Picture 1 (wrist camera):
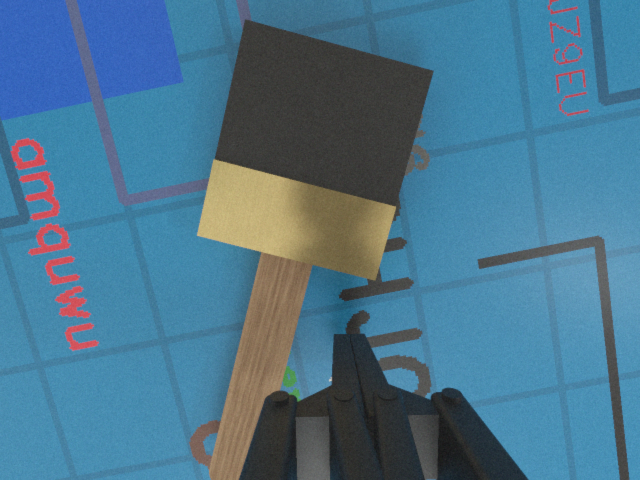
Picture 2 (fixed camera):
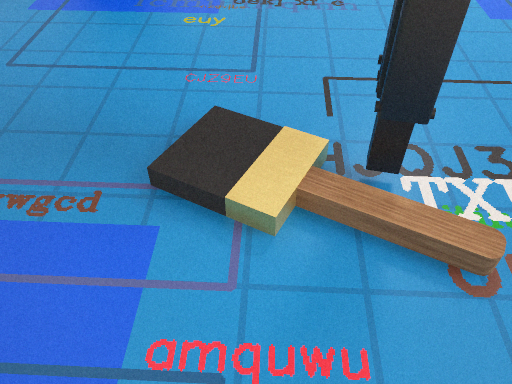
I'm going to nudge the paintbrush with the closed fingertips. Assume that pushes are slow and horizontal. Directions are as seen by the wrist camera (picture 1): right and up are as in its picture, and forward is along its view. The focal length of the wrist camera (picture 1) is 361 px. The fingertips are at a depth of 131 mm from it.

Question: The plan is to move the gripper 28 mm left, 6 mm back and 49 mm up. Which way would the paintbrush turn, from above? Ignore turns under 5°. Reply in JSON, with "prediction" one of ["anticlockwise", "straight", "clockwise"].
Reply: {"prediction": "clockwise"}
